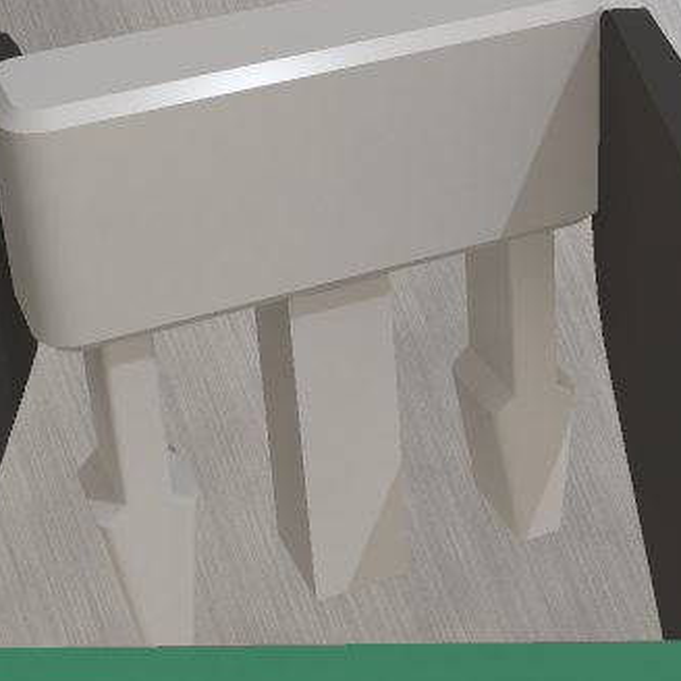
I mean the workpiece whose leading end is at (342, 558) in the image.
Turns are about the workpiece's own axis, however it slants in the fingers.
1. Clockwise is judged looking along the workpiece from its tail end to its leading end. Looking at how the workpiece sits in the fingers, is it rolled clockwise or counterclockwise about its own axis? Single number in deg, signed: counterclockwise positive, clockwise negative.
+23

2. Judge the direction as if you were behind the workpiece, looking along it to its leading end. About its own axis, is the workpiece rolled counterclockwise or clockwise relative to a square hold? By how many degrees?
counterclockwise, 23°

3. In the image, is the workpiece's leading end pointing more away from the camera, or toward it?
away

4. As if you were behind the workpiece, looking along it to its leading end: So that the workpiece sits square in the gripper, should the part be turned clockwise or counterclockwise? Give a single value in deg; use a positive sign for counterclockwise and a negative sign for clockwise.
-23
